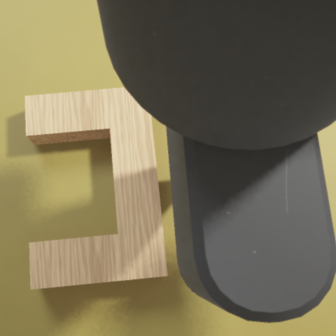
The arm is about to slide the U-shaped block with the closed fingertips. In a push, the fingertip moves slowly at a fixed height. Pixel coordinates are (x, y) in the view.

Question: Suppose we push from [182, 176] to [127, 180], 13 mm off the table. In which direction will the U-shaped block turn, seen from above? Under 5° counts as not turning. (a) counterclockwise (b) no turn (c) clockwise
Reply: b

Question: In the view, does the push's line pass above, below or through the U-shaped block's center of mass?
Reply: Through it

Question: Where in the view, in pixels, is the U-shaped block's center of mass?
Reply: [106, 183]

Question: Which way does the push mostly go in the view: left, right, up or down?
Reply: left
